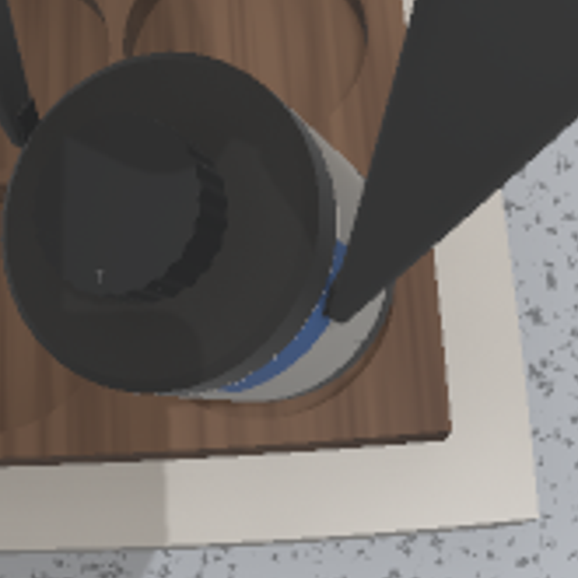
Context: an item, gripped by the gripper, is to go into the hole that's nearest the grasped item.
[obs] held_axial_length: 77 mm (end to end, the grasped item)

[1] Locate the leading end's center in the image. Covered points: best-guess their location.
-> [268, 269]
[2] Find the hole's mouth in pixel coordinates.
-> [259, 286]
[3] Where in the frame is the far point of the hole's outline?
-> [227, 165]
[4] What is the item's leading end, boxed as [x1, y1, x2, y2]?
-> [155, 149, 388, 392]
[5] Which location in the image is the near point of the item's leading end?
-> [302, 386]
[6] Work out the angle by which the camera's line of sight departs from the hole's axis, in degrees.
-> 16°
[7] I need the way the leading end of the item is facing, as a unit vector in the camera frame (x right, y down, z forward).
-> [0.35, 0.19, 0.92]
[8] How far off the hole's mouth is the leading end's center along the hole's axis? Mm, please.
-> Can't tell exactly from this far: about 0 to 18 mm. A closer look would help.
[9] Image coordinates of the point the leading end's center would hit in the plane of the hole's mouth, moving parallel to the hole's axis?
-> [270, 279]
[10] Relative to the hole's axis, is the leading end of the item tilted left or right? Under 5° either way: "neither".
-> Right
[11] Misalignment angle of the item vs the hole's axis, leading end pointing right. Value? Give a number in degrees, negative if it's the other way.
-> 15
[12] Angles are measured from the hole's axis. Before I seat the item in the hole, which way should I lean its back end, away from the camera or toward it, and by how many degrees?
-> Away from the camera, by 5 degrees.
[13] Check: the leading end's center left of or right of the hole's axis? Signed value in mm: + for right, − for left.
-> 2.8
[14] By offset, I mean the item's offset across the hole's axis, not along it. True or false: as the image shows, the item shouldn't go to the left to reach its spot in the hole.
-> False
